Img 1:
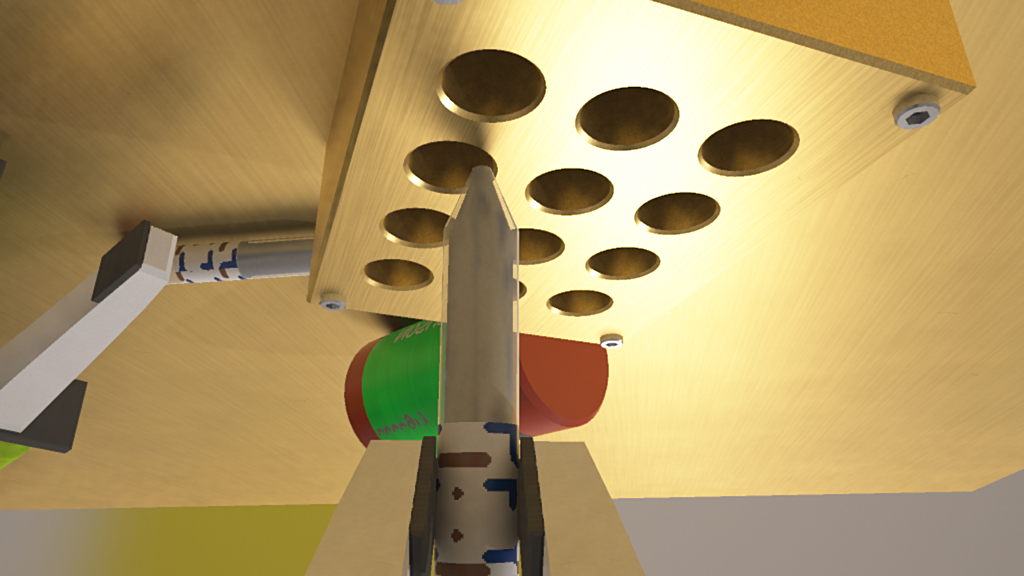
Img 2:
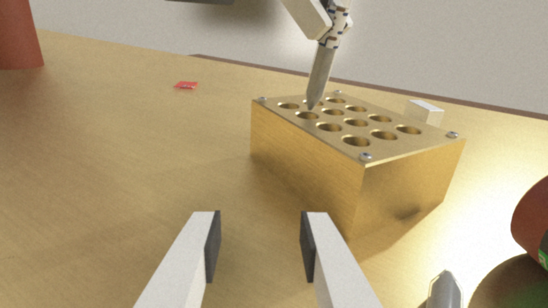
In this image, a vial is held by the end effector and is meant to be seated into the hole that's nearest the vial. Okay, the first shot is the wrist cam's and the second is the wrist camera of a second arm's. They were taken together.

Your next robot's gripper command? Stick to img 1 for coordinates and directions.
Swing the vial's back end 10° closer to the camera, pivoting on its tip. Shift the vial 4.9 mm left and 2.4 mm farther from the camera. Then guide it straight in.
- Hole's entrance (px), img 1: (450, 169)
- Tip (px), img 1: (482, 169)
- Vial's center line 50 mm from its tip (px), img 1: (477, 501)
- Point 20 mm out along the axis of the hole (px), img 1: (445, 282)
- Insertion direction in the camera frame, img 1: [0.00, -0.91, 0.42]
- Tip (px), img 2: (309, 110)
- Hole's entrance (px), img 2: (307, 115)
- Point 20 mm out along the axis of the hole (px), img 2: (311, 82)
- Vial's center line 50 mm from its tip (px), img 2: (333, 25)
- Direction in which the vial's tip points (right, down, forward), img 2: [-0.19, 0.83, 0.52]
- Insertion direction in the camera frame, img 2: [-0.07, 0.90, 0.44]
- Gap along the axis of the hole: 1.4 mm
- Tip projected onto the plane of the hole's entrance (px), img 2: (309, 112)
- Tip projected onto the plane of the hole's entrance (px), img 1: (482, 161)
